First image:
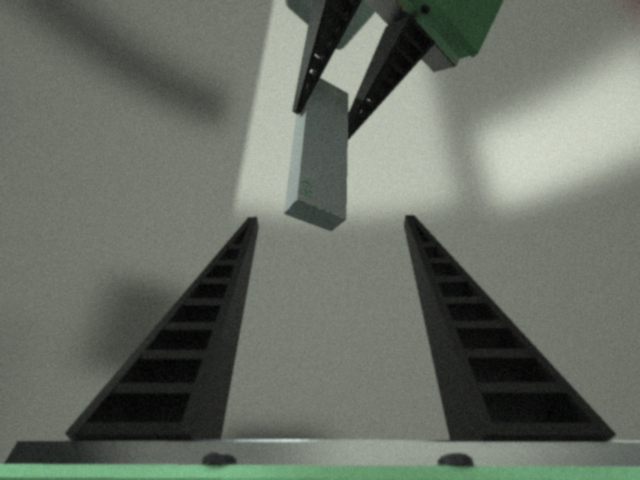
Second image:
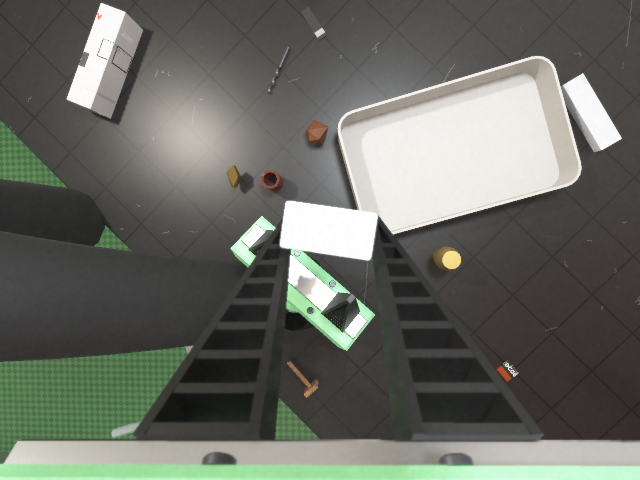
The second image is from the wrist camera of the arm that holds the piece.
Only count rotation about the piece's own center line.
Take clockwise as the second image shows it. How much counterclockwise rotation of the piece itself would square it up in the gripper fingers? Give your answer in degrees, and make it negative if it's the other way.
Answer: +9
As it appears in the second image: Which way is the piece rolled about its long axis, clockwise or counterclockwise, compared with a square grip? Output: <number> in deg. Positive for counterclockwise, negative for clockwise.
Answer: -9
